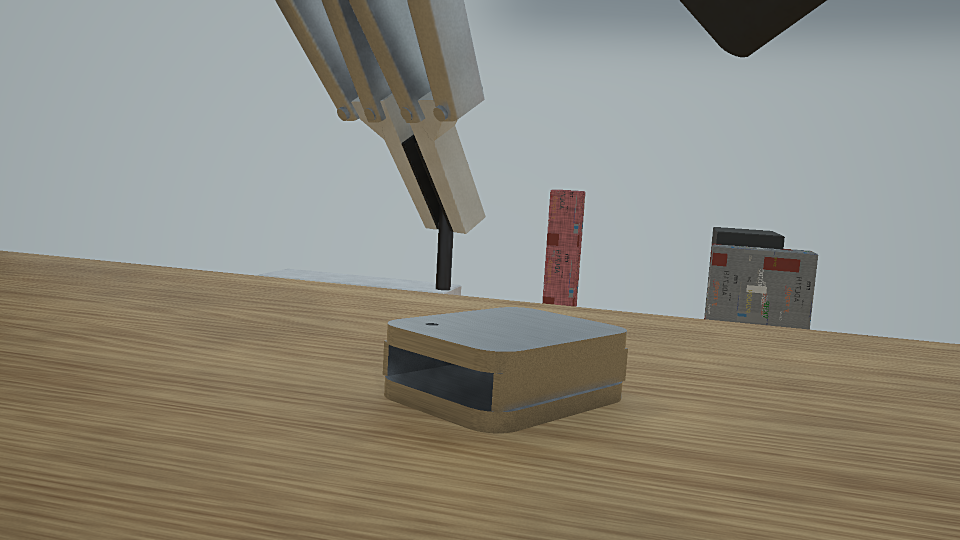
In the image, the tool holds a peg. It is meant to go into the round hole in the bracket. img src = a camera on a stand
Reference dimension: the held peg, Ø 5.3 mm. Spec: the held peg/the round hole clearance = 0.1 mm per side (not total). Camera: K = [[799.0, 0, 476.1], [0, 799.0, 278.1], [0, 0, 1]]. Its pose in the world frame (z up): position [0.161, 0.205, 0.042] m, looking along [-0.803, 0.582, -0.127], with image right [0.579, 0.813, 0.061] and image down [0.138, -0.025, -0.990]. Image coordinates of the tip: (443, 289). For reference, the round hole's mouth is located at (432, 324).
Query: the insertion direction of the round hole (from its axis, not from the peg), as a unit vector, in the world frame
[0.00, 0.00, -1.00]
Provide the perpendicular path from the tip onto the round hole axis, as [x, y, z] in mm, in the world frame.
[-40.4, 22.4, 0.0]
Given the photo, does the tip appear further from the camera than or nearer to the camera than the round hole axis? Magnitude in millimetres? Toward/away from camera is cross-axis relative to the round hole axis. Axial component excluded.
46.1 mm nearer
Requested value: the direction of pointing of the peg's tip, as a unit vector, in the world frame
[0.01, 0.00, -1.00]
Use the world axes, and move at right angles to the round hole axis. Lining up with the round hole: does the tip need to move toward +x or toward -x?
-x
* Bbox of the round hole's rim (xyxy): [425, 323, 438, 325]
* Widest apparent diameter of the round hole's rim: 13 px
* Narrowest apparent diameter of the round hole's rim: 2 px
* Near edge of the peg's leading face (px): (443, 290)
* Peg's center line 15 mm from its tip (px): (445, 246)
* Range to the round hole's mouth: 32.6 cm
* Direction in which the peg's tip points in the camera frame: [-0.05, 0.99, 0.12]
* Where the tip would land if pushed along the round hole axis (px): (439, 349)
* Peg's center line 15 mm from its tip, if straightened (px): (445, 246)
